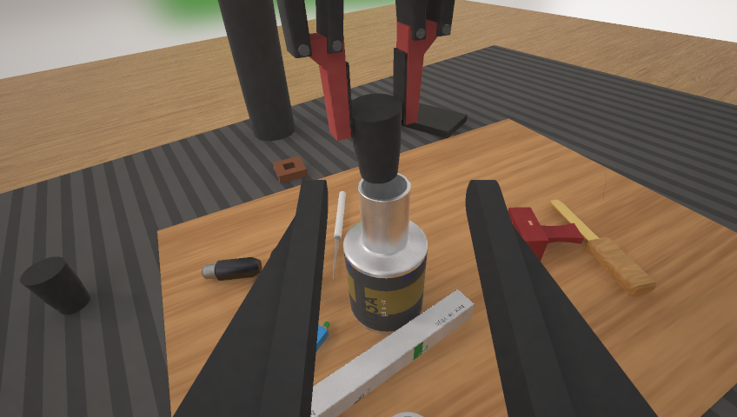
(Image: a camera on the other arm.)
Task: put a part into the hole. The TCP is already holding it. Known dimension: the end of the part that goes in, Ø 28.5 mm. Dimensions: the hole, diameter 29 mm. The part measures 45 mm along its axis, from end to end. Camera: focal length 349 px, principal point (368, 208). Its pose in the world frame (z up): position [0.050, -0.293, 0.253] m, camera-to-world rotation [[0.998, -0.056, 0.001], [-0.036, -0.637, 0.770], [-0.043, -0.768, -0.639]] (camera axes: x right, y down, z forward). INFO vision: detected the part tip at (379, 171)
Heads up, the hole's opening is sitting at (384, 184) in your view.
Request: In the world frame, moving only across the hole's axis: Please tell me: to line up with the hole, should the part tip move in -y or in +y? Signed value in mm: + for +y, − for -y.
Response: -6

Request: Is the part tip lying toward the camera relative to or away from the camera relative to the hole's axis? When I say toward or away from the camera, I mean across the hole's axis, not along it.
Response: Away

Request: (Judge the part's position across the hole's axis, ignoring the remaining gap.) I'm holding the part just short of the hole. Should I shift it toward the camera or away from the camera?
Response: I should shift it toward the camera.

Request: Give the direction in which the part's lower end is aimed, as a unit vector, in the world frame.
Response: [0.04, 0.09, -0.99]

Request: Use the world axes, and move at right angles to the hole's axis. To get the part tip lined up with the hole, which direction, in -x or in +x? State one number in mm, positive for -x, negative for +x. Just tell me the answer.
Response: -3

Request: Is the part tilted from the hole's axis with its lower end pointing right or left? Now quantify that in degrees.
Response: Right, 2°

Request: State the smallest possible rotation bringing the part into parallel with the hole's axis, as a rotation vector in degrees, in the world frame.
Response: [-5, 2, 0]

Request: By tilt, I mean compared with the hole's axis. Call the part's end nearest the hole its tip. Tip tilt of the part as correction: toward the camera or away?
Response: As correction, the tip should be tilted 5° toward the camera.

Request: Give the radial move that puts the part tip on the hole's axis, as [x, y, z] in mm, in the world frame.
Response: [2.8, -5.6, 0.0]

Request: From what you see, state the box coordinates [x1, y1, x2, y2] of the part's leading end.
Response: [360, 160, 397, 183]

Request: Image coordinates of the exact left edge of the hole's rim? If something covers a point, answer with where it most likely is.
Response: (361, 185)

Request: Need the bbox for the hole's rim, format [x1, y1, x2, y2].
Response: [361, 172, 407, 199]

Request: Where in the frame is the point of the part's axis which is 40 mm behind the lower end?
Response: (374, 114)

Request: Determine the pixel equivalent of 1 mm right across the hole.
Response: 1.6

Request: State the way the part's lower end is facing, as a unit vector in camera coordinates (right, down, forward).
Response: [0.08, 0.70, 0.71]

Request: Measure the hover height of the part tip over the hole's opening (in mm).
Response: 7 mm

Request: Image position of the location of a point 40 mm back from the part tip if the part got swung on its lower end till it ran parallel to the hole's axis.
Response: (377, 111)

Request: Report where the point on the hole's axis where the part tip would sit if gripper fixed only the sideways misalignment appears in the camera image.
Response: (384, 176)

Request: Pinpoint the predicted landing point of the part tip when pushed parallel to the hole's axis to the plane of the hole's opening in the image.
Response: (379, 180)
